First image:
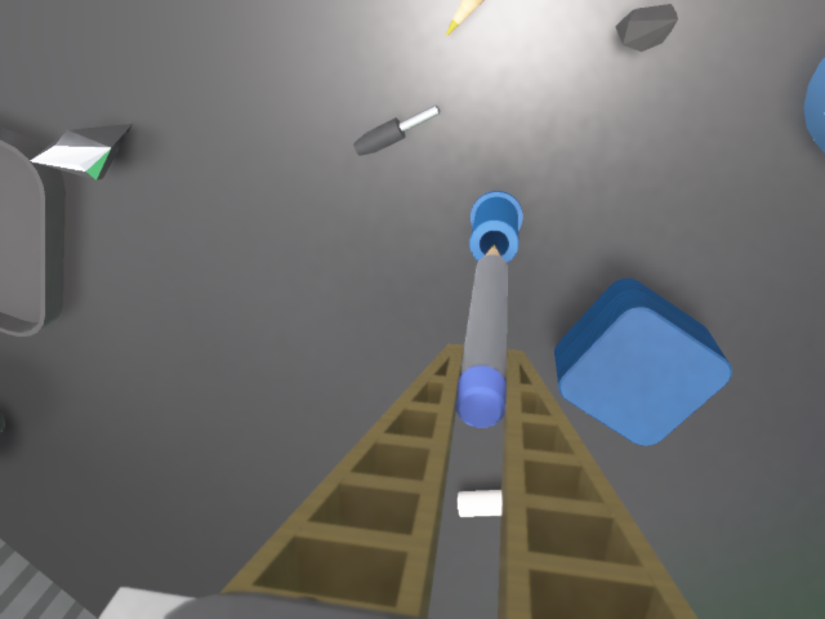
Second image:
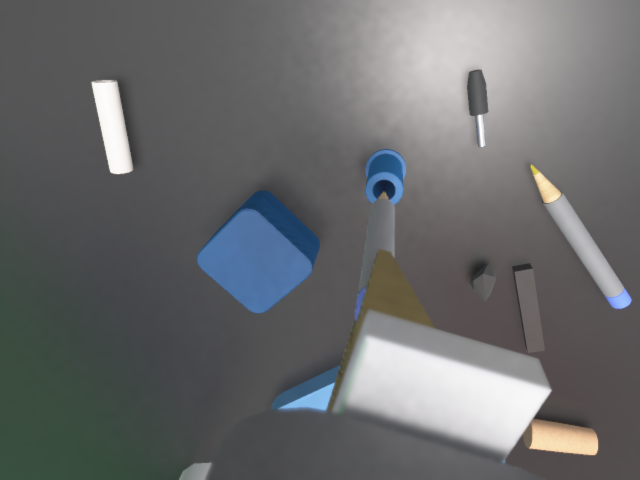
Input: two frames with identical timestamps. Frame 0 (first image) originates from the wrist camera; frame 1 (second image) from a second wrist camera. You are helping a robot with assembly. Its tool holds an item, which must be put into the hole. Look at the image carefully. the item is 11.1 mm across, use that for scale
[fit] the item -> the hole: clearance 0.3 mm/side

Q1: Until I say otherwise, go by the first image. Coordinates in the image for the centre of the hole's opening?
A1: (494, 244)
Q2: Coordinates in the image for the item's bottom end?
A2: (493, 247)
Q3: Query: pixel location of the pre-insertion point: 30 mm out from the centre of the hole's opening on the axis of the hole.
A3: (491, 273)
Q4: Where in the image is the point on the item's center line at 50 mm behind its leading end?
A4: (489, 302)
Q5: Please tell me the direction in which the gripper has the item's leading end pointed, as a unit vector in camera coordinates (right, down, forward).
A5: [0.15, -0.44, 0.89]
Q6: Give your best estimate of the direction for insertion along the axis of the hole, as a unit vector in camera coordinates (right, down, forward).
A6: [0.16, -0.44, 0.89]
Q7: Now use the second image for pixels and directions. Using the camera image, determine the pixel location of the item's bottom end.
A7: (383, 192)
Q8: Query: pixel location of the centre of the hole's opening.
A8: (384, 190)
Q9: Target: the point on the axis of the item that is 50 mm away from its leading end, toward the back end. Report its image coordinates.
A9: (380, 235)
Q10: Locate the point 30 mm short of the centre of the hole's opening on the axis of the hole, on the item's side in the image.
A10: (382, 213)
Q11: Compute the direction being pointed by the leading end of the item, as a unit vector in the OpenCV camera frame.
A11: [0.15, -0.44, 0.89]
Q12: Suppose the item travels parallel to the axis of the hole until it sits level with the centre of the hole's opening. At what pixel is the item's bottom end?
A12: (384, 190)
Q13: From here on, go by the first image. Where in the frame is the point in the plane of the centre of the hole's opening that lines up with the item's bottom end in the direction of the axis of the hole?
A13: (494, 244)
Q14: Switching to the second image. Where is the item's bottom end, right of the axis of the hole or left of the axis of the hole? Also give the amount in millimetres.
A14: 0.0 mm
